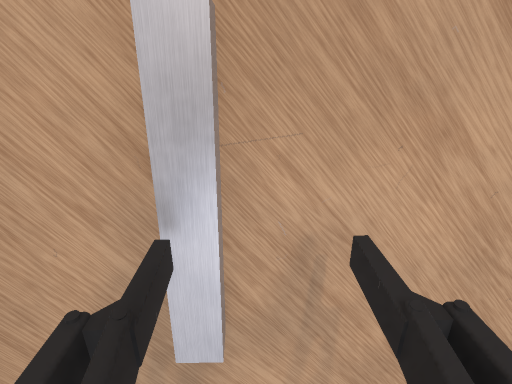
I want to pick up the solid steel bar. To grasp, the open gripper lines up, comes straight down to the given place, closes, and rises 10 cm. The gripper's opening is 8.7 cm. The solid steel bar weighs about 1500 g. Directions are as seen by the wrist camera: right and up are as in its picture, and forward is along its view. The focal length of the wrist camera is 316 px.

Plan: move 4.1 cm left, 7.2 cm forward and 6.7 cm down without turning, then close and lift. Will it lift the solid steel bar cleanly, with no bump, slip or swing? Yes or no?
No

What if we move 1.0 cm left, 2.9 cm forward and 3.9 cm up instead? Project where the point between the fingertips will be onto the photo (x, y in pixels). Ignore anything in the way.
(243, 175)

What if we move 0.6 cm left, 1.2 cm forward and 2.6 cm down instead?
(251, 297)
